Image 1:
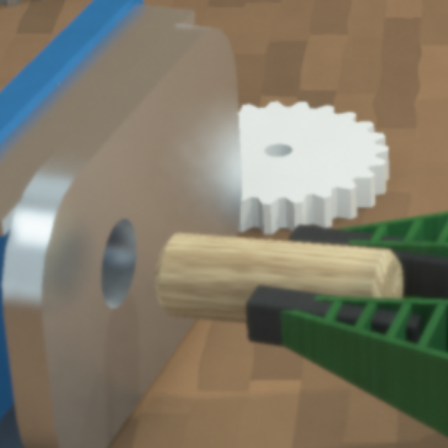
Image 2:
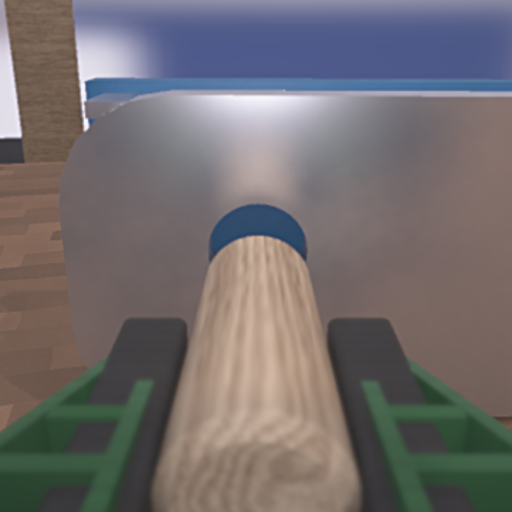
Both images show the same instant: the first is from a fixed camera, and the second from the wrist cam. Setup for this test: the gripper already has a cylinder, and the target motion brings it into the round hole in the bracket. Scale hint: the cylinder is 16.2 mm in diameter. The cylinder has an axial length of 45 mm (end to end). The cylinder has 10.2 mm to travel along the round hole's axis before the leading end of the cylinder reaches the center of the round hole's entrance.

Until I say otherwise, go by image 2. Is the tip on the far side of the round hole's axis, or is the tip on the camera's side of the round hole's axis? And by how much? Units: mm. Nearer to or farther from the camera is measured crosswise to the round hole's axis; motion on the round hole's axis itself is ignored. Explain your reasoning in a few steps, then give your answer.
Image 2: tip at (258, 282), round hole at (257, 251)
Image 1: tip at (168, 274), round hole at (119, 263)
Let g be the gap along the axis, d the offset away from image 2's camera, and s the offset to the right in image 2
s ≈ 0.1 mm
In image 2 it looks 4.8 mm out along the axis: 0.39 g + 0.92 d = 4.8
In image 1 it looks 9.7 mm out along the axis: 0.93 g + 0.2 d + 0.31 s = 9.7
Solving: g = 10.2 mm, d = 0.9 mm
Answer: Far side, 0.9 mm

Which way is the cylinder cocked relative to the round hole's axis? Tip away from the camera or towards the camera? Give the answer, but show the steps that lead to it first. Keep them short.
If it were straight, the cylinder would be seen about 26° from end-on
It's seen about 23° from end-on
Its tail end leans 26 - 23 = 3° towards the camera, so its tip points away from the camera
Answer: Away

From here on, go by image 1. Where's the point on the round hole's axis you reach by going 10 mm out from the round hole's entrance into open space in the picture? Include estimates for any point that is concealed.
(167, 270)

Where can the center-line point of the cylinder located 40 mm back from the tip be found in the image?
(366, 291)

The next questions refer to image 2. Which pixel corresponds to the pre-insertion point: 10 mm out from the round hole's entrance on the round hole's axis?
(257, 276)

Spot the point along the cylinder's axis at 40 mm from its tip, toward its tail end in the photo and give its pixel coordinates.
(256, 468)

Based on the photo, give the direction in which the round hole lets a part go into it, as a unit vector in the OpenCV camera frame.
[-0.01, -0.30, 0.96]

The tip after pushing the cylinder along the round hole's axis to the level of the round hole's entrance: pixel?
(258, 256)

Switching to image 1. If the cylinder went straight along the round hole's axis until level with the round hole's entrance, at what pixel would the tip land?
(119, 267)

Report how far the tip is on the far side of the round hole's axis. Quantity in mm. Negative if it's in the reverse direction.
0.5
